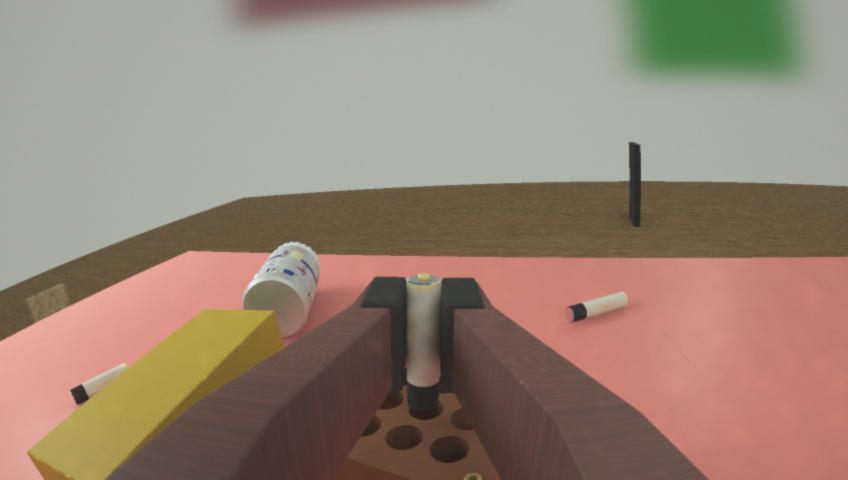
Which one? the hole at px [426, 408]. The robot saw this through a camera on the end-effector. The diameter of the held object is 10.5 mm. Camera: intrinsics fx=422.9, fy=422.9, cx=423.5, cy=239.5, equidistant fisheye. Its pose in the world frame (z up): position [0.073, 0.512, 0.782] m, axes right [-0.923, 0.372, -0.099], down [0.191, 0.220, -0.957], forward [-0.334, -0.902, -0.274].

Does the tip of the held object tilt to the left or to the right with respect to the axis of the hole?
Left

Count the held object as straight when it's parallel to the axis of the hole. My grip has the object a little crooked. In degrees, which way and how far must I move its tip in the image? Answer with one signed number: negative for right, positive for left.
-6.5°

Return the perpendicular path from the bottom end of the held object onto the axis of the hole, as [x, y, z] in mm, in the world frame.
[-2.8, -5.8, 0.0]

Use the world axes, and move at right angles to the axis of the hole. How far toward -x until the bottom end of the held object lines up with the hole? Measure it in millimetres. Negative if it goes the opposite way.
3

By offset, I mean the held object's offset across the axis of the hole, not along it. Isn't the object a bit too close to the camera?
Yes

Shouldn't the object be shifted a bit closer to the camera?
No

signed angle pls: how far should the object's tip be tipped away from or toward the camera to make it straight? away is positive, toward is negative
+4.4°
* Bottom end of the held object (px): (422, 403)
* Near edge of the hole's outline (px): (427, 419)
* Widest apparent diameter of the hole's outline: 35 px
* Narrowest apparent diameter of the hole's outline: 21 px
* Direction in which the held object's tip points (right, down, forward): [-0.01, 0.98, 0.19]
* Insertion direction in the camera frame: [0.10, 0.96, 0.27]
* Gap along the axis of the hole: 8 mm
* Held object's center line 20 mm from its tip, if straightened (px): (416, 353)
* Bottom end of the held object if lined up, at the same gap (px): (424, 392)
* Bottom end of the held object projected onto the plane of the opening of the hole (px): (425, 420)
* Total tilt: 7.8 degrees
